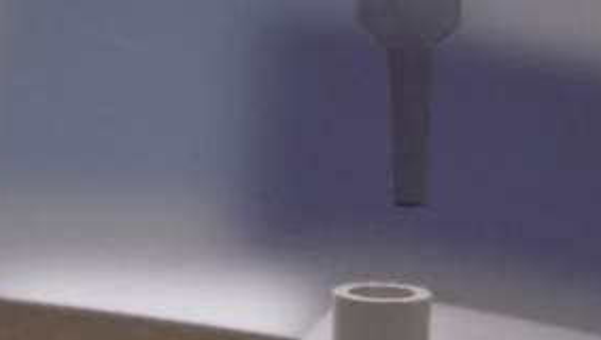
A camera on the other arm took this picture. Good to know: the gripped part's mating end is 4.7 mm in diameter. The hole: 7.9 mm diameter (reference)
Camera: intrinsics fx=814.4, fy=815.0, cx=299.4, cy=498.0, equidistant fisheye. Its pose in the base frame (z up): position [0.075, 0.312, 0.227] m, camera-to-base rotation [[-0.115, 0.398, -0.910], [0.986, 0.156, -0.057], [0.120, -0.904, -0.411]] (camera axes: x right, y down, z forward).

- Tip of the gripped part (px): (409, 204)
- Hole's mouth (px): (381, 291)
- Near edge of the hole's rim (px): (381, 298)
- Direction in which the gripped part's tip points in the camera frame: [0.03, 0.89, 0.46]
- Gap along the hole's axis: 10.4 mm
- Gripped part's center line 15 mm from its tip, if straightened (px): (411, 67)
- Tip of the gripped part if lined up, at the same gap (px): (384, 201)
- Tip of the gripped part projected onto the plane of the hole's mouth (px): (406, 298)
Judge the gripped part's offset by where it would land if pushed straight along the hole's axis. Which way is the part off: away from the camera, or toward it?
toward
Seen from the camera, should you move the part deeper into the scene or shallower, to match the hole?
Deeper
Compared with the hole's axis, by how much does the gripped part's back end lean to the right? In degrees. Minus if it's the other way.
-1
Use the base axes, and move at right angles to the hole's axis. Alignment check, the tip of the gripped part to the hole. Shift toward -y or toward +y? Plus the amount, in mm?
-y, 2.7 mm
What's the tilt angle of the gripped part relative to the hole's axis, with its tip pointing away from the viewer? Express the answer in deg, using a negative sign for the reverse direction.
2
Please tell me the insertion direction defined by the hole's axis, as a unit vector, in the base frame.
[-0.03, 0.12, -0.99]
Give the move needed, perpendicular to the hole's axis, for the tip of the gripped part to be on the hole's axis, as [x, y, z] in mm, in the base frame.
[-3.2, -2.7, -0.2]
